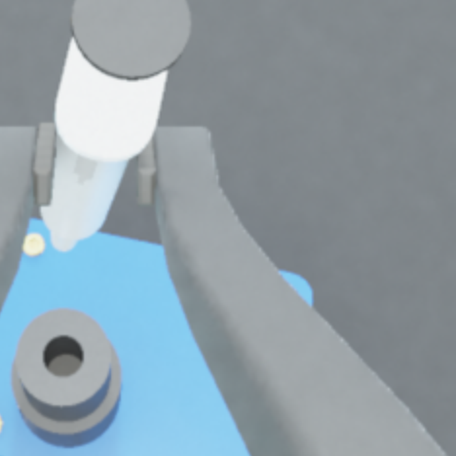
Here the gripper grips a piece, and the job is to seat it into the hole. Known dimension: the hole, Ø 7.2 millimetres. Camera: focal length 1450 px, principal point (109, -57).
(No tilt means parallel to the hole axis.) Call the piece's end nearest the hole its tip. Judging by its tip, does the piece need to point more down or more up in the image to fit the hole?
down
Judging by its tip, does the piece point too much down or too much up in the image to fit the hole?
up
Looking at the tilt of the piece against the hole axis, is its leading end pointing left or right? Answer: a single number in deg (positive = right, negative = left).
-5
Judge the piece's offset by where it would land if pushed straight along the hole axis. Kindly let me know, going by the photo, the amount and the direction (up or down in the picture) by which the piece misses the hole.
Up, 11 mm
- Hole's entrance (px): (63, 356)
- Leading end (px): (64, 238)
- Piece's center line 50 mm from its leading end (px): (90, 153)
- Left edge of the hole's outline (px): (42, 356)
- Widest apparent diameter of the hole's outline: 42 px
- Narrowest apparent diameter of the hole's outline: 41 px
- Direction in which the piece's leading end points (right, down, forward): [-0.09, 0.39, 0.91]
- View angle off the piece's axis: 12 degrees
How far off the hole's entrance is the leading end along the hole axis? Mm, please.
Can't tell exactly when looking along the axis: about 15 to 43 mm. A look from the side would settle it.
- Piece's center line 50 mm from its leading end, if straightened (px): (52, 132)
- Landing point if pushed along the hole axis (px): (69, 292)
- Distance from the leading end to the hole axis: 11 mm
